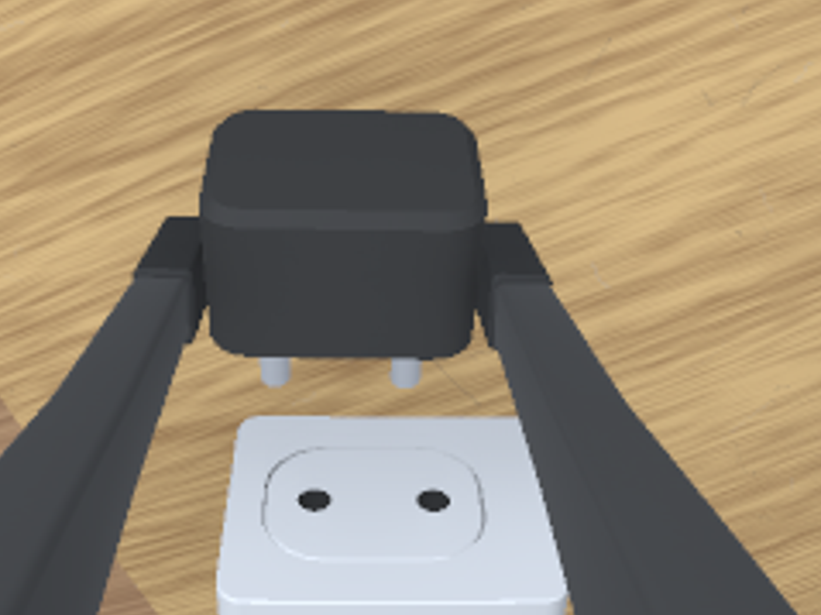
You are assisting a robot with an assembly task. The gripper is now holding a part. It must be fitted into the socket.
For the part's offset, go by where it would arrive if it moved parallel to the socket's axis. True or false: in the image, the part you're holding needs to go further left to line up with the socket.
False

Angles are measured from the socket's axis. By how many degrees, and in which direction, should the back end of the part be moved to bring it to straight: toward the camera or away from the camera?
11°, away from the camera

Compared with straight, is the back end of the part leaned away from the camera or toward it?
Toward the camera

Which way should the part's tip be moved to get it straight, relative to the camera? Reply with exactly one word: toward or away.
toward
